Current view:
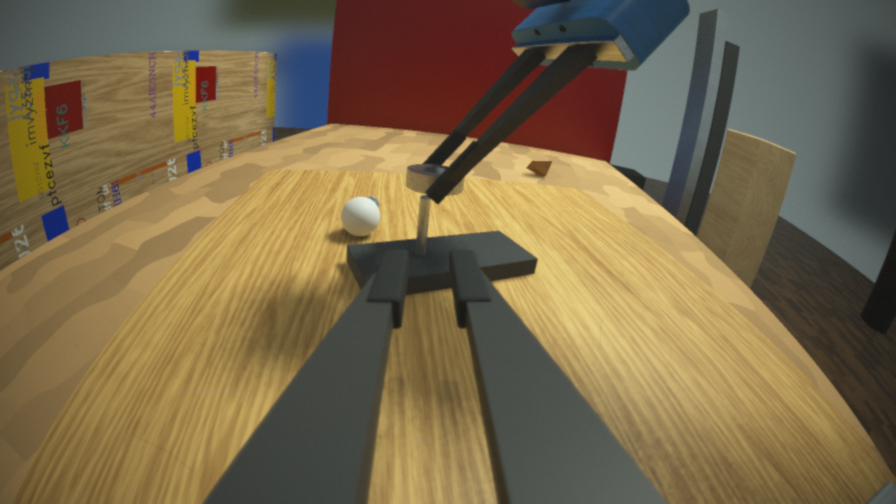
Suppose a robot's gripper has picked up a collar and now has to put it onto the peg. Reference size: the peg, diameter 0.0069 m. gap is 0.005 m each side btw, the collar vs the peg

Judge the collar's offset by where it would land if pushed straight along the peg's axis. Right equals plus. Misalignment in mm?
4.6 mm
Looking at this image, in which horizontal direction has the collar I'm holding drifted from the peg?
To the right.
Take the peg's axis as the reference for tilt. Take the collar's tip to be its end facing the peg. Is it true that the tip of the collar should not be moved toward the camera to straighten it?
Yes
